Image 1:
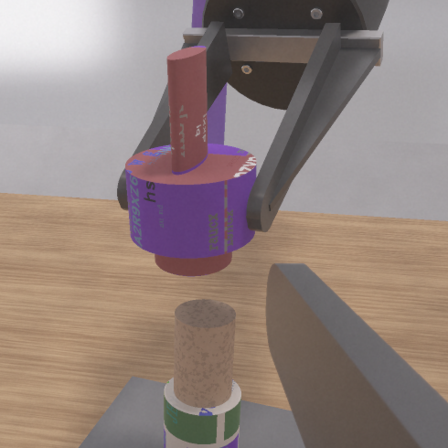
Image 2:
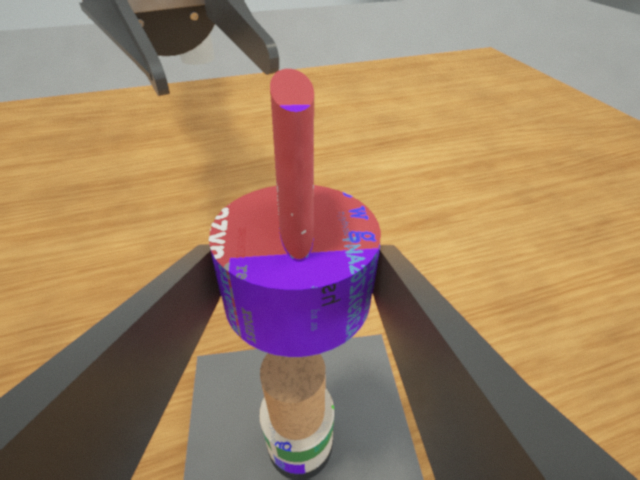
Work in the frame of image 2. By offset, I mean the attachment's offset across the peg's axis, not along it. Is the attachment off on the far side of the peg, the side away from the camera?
Yes
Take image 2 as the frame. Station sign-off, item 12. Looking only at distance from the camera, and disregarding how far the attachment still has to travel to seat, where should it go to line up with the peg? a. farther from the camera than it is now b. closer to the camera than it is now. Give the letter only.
b
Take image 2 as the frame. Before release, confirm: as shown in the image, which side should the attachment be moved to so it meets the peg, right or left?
Left
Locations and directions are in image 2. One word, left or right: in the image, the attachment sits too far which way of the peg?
right
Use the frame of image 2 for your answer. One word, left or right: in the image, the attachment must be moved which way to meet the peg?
left
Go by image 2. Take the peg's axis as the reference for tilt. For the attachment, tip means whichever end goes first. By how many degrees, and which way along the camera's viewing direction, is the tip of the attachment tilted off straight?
4.4° toward the camera
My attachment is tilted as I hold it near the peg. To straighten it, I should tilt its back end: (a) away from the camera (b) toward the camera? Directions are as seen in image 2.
b
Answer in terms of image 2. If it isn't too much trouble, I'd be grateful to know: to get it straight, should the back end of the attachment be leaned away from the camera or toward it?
Toward
